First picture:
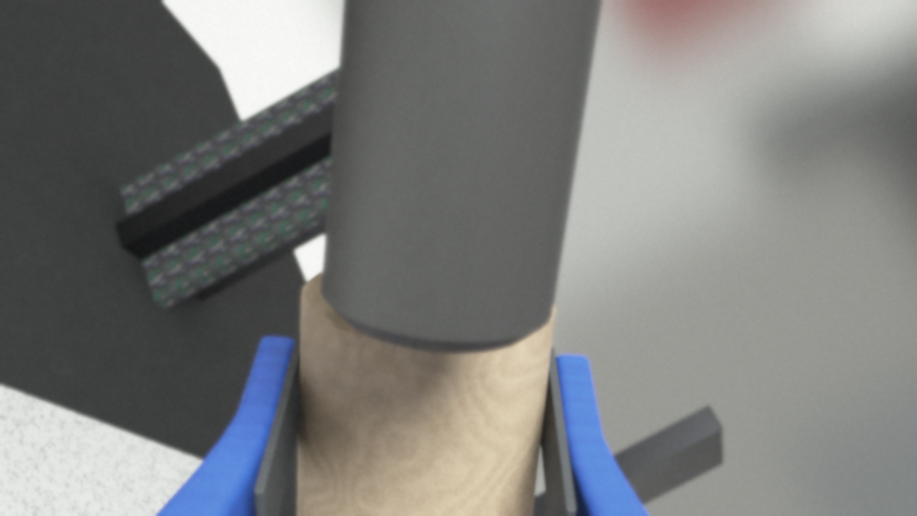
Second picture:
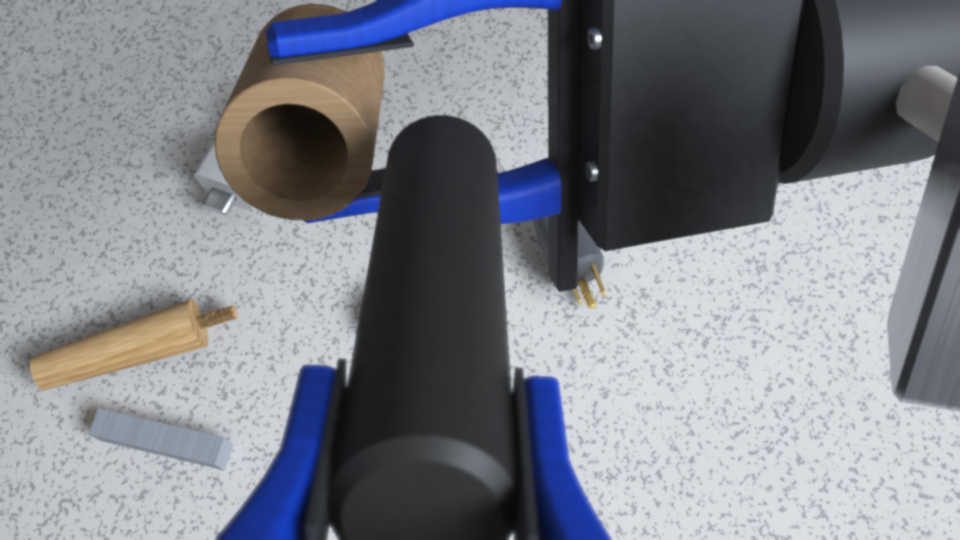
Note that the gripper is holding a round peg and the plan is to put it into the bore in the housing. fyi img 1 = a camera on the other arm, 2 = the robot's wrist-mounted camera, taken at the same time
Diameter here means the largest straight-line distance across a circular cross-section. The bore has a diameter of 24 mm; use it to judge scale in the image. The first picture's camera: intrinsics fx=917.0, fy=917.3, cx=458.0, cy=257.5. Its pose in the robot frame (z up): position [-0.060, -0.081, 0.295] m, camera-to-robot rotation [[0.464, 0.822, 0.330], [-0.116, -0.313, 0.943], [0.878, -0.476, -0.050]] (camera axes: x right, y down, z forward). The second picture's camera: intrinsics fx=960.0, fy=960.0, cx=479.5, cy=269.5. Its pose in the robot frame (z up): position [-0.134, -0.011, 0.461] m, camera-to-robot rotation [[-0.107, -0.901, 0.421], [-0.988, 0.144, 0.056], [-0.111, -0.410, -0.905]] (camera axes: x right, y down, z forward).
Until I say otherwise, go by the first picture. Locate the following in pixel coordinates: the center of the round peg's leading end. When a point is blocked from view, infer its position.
[434, 314]
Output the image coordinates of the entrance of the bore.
[429, 293]
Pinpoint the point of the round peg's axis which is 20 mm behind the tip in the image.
[458, 119]
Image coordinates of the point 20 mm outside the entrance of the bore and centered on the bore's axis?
[438, 152]
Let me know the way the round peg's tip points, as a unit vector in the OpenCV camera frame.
[-0.12, 0.95, 0.29]
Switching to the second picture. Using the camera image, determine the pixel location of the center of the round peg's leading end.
[442, 162]
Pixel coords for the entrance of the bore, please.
[294, 153]
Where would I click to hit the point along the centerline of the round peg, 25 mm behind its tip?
[439, 216]
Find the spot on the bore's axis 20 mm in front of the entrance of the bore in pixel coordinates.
[281, 196]
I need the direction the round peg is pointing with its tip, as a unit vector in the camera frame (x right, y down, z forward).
[-0.01, -0.51, 0.86]
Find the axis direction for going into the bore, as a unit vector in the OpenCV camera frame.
[-0.03, -0.55, 0.84]
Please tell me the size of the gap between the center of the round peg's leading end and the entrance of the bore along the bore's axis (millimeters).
9.9
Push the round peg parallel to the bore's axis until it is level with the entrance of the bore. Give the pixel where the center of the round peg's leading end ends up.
[442, 142]
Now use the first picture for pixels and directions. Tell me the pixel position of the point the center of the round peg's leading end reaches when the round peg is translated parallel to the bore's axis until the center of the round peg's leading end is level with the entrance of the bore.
[429, 402]
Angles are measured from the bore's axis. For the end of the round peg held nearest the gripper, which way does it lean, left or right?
right
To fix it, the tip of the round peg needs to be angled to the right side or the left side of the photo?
It needs to be angled to the right side.
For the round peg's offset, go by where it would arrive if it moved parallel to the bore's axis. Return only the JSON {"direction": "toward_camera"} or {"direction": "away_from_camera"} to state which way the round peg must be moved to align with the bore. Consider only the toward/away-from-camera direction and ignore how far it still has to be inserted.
{"direction": "away_from_camera"}
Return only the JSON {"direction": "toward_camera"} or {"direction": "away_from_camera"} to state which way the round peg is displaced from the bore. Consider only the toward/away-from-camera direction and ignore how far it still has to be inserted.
{"direction": "toward_camera"}
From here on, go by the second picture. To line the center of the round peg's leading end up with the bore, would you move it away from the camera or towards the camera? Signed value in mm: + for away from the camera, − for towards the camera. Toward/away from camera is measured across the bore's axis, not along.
8.5
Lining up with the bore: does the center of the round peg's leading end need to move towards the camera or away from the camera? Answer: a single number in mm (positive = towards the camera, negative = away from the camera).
-8.5
